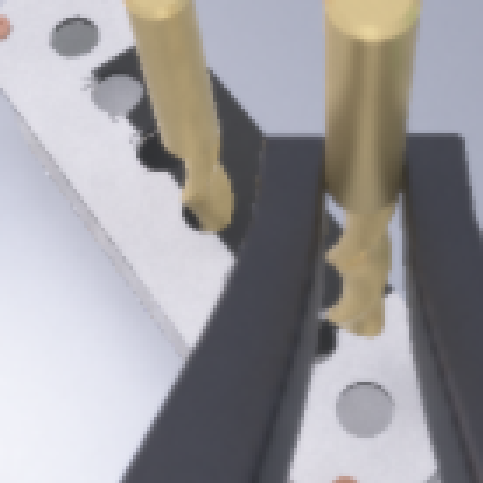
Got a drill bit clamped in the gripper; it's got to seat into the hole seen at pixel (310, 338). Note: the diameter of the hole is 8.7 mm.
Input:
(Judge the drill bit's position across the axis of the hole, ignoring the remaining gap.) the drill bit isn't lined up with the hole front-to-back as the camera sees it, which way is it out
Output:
forward, toward the camera

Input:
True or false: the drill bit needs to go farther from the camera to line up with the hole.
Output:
True

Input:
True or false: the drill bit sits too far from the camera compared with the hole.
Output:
False

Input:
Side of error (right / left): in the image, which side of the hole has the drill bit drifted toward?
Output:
Right
